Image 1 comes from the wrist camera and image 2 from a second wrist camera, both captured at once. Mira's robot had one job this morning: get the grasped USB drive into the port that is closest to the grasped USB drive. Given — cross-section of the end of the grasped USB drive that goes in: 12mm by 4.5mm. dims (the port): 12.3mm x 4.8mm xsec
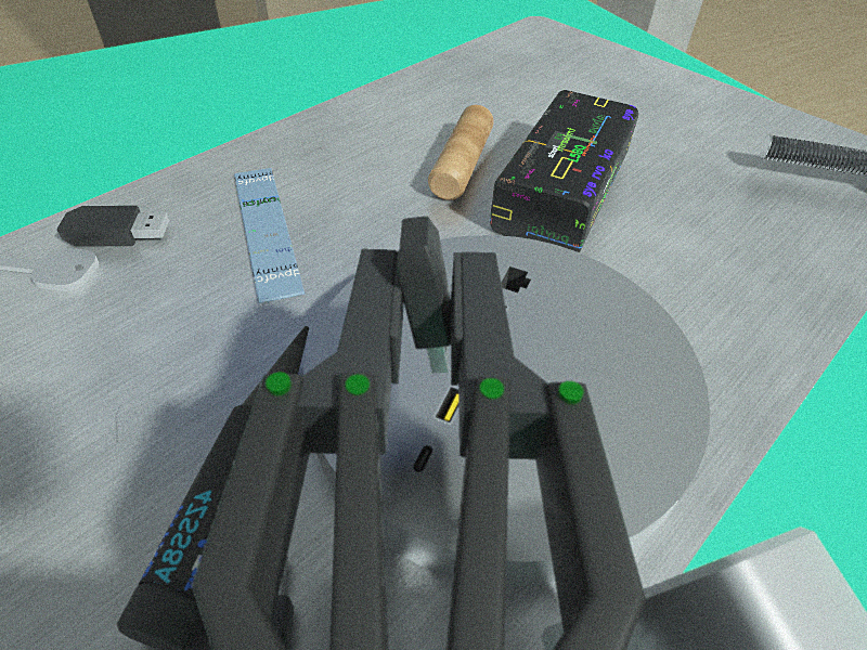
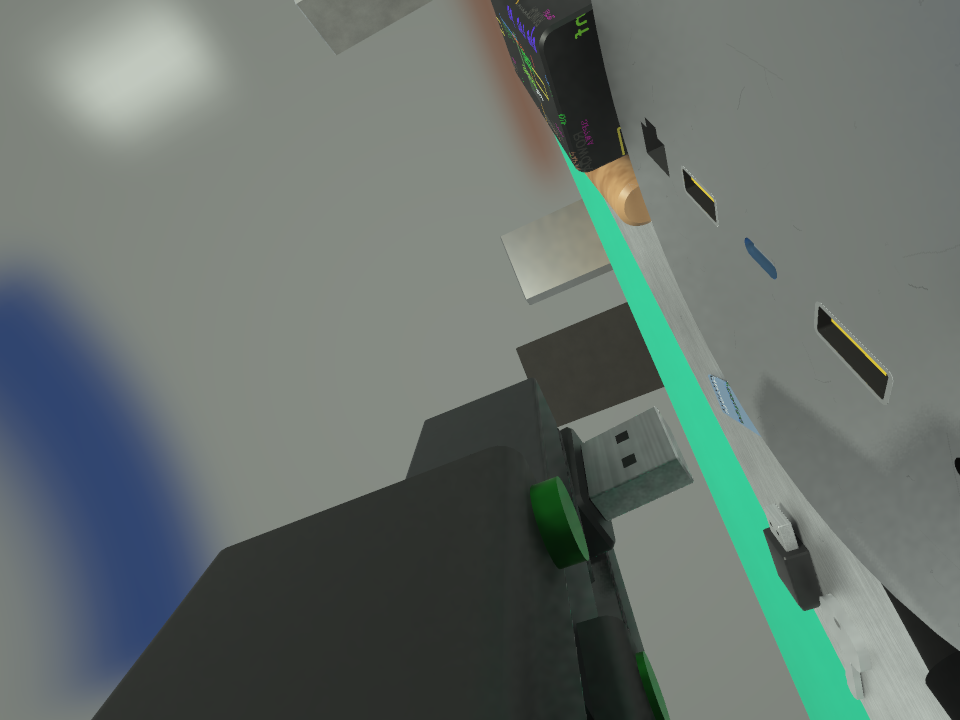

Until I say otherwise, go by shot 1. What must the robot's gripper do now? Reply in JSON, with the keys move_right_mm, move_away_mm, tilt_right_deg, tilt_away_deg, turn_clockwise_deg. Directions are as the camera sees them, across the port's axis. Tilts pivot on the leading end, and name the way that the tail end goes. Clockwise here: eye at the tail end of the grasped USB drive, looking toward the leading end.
{"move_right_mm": 3.8, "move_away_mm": 0.1, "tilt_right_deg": 11, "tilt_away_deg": -3, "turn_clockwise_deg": 23}
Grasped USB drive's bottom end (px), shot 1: [440, 356]
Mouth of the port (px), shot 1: [450, 404]
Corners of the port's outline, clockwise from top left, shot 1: [450, 386], [465, 391], [450, 423], [435, 417]
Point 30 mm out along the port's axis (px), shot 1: [456, 339]
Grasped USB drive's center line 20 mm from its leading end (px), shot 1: [429, 302]
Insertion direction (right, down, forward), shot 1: [-0.02, 0.67, 0.74]
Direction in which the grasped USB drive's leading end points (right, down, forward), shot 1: [0.16, 0.72, 0.68]
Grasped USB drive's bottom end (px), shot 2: [673, 441]
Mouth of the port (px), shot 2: [849, 350]
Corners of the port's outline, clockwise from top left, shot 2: [818, 304], [889, 375], [883, 400], [817, 330]
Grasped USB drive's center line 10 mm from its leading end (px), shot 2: [604, 474]
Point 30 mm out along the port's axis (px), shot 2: [606, 439]
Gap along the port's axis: 22.2 mm
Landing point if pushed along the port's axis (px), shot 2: [854, 376]
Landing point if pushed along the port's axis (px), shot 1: [437, 403]
